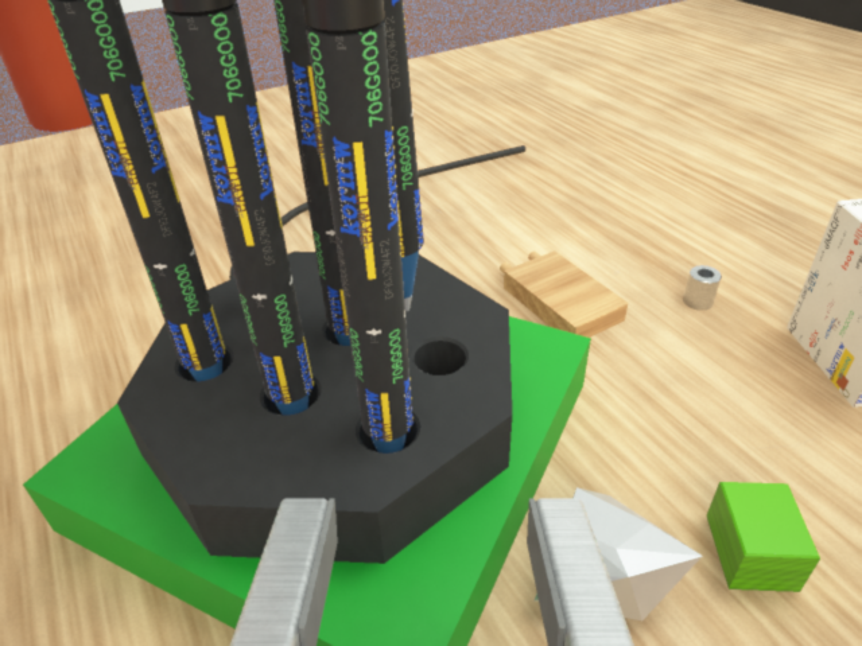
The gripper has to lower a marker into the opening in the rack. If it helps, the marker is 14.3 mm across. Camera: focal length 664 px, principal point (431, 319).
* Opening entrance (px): (439, 355)
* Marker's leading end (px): (407, 309)
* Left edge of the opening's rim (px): (413, 356)
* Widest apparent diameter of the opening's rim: 52 px
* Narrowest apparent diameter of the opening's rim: 35 px
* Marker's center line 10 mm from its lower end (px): (404, 284)
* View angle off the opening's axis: 48°
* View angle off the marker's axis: 49°
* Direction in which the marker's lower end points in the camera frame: [0.06, 0.74, 0.67]
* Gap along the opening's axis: 14.6 mm
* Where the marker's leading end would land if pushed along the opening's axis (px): (409, 344)
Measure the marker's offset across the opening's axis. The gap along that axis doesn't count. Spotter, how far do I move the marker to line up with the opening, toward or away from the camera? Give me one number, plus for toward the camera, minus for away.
+5.9 mm
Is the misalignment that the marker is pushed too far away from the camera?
Yes
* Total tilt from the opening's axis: 4°
